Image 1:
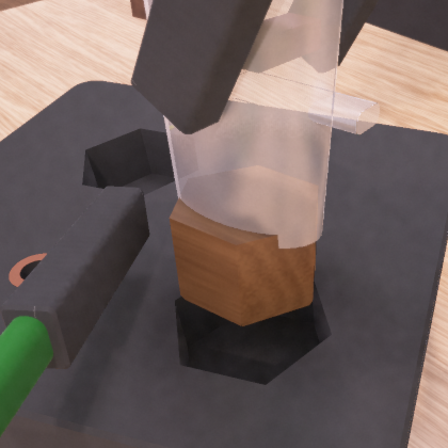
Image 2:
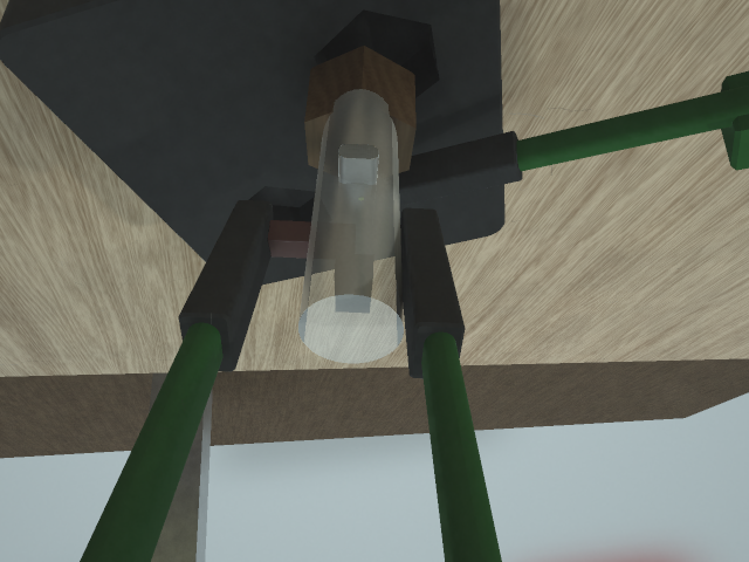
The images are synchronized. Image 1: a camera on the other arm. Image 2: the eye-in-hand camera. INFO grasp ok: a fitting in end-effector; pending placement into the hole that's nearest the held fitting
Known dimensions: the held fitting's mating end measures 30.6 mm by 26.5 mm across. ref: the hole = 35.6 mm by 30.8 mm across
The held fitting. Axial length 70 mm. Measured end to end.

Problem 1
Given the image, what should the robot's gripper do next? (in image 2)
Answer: Tilt the fitting's back end 8 degrees right, pivoting on its tip. Roll it 16 degrees counterclockwise, as seen from its back end. Move the fitting 5.4 mm right and 2.1 mm closer to the camera. Then slide it straight in.
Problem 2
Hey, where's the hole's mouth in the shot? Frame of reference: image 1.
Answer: (251, 317)
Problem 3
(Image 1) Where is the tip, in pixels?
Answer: (252, 280)
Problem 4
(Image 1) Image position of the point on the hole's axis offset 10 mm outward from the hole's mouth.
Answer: (246, 284)
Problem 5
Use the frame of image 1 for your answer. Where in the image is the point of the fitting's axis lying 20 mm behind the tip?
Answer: (248, 199)
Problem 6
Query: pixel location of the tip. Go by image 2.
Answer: (362, 91)
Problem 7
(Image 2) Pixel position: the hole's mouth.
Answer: (379, 68)
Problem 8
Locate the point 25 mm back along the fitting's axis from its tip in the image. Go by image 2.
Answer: (358, 164)
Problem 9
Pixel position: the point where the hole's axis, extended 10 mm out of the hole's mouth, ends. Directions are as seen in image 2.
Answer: (383, 94)
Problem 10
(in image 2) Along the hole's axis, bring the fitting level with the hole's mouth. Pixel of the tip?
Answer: (360, 78)
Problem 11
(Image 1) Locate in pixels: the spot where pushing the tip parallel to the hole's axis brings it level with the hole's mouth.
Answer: (254, 297)
